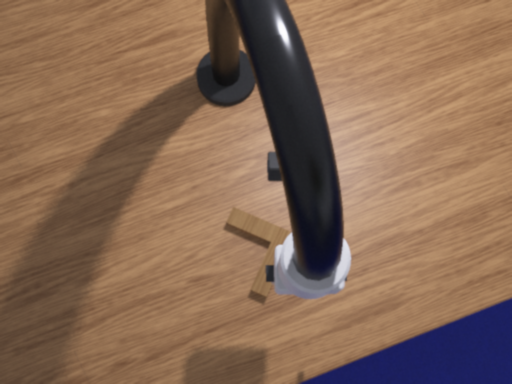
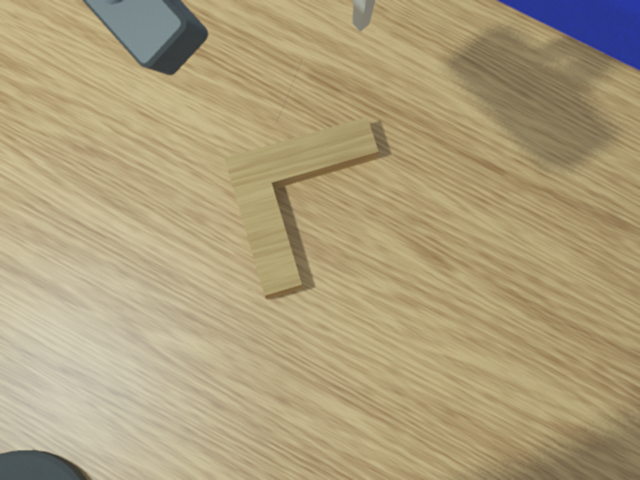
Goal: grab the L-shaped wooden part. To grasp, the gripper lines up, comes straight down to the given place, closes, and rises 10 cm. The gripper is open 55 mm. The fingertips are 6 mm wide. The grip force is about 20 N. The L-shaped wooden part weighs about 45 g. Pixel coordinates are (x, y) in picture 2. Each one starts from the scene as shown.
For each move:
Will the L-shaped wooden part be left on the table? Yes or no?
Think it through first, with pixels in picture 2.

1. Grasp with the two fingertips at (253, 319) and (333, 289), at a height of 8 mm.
Way in: clear.
Between the pads: nothing. They close 6 mm to the side of it.
Answer: Yes

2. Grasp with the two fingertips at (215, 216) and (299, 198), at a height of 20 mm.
Way in: clear.
Between the pads: nothing. They close 2 mm short of it.
Answer: Yes

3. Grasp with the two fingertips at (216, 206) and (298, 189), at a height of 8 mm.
Way in: clear.
The fingers overlap it by 10 mm from their tips.
Width at the pads: 24 mm
Once gripped, the pads press on it about 5° from head-on.
Weight: about 45 g
Center of mass: (288, 192), 22 mm horizontally from the middle of where it's gripped
The pads can hold that.
Answer: No

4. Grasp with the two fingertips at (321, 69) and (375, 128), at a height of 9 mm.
Way in: clear.
The fingers overlap it by 9 mm from their tips.
They only catch its edge, so the first finger pushes it aside.
Answer: Yes

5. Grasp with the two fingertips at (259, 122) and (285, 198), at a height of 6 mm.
Way in: clear.
The fingers overlap it by 12 mm from their tips.
Width at the pads: 24 mm
Once gripped, the pads press on it head-on.
Weight: about 45 g
Center of mass: (288, 192), 20 mm horizontally from the middle of where it's gripped
The pads can hold that.
Answer: No

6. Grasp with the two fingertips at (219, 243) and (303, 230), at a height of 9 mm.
Way in: clear.
The fingers overlap it by 9 mm from their tips.
Width at the pads: 25 mm
Once gripped, the pads press on it about 5° from head-on.
Weight: about 45 g
Center of mass: (288, 192), 32 mm horizontally from the middle of where it's gripped
The pads can hold that.
Answer: No
